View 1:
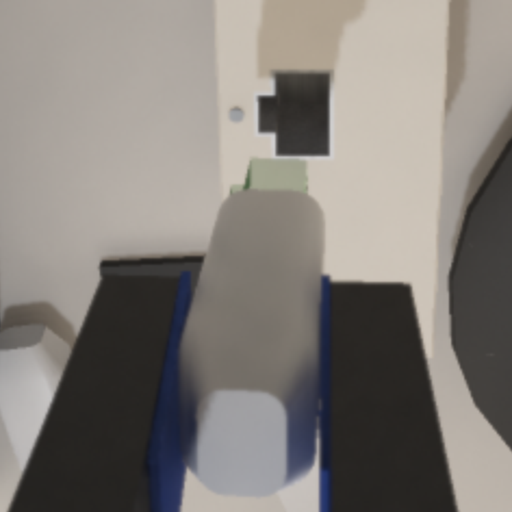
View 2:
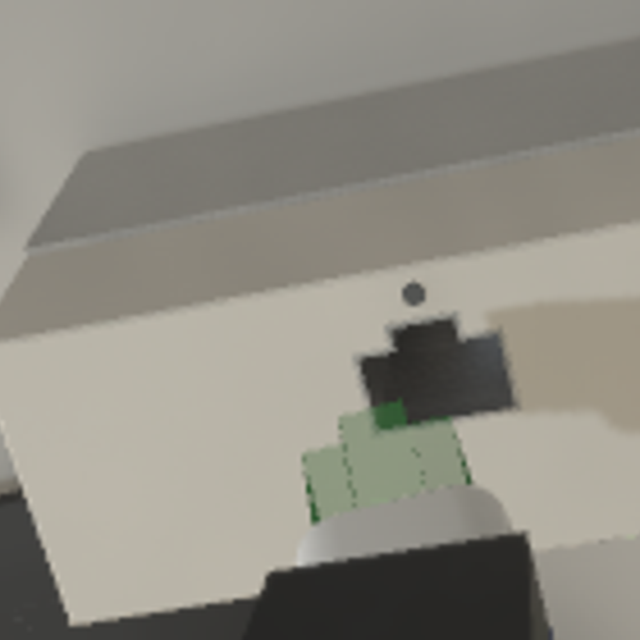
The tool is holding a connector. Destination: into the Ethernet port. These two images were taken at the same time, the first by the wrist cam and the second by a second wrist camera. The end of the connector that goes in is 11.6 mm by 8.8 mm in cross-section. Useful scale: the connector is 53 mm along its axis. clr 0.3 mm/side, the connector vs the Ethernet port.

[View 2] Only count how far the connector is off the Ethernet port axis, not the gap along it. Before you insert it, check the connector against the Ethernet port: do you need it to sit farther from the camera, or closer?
Farther

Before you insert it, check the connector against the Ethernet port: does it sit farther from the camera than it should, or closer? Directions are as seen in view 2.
Closer

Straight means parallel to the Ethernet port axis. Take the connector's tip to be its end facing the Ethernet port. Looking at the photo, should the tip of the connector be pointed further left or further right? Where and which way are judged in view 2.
It should be pointed further right.

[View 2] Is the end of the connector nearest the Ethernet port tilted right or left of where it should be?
left

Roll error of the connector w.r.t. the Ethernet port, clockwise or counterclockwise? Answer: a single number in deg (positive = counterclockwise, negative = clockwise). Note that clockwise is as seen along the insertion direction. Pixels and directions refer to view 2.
0

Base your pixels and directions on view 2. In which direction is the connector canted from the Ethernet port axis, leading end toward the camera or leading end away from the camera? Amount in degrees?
away, 5°
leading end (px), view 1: (278, 204)
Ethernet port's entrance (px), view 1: (302, 115)
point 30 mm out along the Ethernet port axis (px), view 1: (297, 244)
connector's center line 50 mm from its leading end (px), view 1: (244, 424)
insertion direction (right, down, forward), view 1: [0.08, -0.41, 0.91]
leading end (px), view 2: (385, 470)
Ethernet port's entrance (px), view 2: (437, 382)
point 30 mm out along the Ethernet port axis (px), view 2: (412, 579)
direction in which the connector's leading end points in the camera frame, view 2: [-0.10, -0.35, 0.93]
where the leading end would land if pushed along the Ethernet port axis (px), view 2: (403, 362)
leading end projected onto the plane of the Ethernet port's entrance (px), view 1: (283, 131)

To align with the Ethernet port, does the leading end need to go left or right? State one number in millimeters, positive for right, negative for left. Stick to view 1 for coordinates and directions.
2.3

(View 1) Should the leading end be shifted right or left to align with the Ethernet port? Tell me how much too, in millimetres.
right, 2.3 mm

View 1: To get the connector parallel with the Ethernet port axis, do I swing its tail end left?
no
